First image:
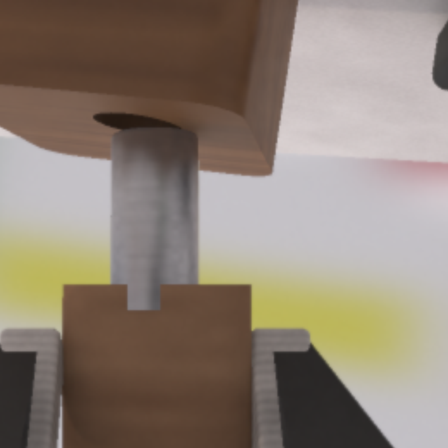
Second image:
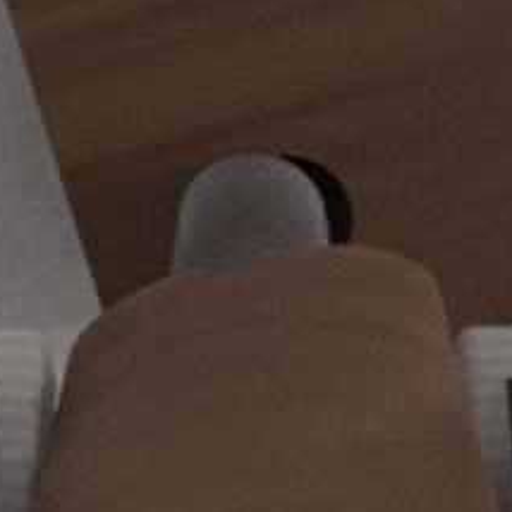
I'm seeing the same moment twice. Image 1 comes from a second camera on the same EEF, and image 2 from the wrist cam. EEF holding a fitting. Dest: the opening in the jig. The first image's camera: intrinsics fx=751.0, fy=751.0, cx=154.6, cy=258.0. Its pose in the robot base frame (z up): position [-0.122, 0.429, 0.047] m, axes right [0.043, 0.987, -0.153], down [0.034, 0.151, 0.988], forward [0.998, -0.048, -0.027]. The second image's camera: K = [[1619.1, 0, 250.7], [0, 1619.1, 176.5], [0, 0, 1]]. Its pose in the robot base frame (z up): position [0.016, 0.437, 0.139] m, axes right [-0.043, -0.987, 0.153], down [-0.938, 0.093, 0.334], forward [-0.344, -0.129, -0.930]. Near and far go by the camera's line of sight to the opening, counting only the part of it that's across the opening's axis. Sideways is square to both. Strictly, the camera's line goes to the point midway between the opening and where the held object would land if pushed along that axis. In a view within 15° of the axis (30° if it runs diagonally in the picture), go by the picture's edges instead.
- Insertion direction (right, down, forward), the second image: [-0.15, -0.33, 0.93]
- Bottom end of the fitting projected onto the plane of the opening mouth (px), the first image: [155, 128]

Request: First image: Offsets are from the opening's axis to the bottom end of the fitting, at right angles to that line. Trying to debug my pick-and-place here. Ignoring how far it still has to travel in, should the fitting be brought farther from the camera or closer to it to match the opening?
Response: Closer

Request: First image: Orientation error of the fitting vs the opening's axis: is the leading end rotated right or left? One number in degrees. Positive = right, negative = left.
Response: -9

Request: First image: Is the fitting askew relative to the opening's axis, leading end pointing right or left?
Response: Left

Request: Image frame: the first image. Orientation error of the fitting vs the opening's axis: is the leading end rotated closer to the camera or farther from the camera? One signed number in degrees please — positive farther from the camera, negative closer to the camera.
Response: 1

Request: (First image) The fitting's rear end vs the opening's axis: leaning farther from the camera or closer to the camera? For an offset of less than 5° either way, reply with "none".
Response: none
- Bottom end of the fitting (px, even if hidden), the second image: [251, 221]
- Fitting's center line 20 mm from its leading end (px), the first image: [154, 296]
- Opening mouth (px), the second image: [279, 226]
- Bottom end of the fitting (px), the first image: [154, 135]
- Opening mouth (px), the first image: [138, 124]
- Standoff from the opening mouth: 0.9 mm
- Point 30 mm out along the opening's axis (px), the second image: [367, 415]
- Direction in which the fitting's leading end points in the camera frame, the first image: [0.00, -1.00, 0.04]
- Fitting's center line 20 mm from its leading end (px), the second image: [251, 340]
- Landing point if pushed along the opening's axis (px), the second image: [250, 217]
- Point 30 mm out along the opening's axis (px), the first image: [100, 365]
